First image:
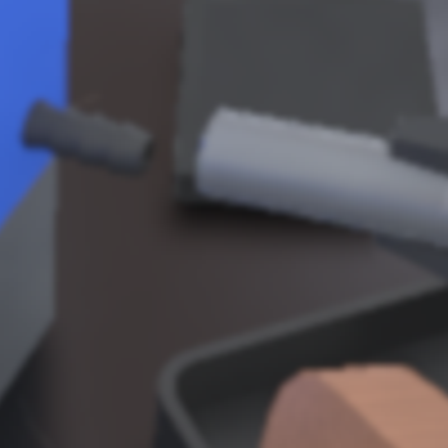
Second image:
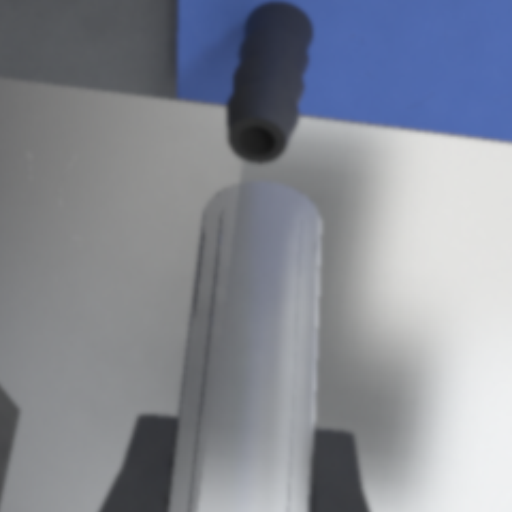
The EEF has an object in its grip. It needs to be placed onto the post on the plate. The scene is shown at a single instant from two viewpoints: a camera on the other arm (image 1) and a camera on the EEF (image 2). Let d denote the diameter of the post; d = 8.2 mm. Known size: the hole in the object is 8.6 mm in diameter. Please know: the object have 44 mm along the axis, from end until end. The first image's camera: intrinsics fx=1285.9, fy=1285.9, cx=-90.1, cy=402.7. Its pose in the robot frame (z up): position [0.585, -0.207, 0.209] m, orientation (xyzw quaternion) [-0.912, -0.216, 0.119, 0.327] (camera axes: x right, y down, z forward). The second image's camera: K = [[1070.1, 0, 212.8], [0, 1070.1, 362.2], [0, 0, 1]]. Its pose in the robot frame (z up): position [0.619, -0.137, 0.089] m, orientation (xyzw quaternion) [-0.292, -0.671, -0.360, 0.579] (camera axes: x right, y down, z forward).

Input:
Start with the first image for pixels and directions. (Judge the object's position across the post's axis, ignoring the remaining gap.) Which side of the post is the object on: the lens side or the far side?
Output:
the far side

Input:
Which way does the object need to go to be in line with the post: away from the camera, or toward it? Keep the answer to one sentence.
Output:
It needs to go toward the camera.

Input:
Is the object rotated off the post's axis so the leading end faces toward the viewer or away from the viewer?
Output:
Away
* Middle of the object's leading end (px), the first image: [210, 151]
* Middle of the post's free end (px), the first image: [146, 156]
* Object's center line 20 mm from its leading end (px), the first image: [344, 178]
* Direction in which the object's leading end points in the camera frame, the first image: [-0.86, -0.28, 0.42]
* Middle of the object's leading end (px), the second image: [261, 221]
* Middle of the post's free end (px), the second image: [256, 141]
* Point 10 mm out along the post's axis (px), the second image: [243, 206]
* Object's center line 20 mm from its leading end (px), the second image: [249, 378]
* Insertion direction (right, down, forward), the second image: [0.16, -0.79, 0.60]
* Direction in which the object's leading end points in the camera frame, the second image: [0.08, -0.81, 0.58]
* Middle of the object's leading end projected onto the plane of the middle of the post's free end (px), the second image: [272, 164]
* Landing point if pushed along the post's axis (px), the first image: [155, 135]

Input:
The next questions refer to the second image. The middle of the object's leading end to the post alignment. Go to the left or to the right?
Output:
Left

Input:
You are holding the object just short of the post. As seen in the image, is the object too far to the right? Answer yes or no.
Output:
Yes

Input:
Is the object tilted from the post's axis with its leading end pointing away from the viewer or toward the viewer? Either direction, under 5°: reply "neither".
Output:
neither

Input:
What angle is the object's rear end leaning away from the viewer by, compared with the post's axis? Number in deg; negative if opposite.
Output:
+1
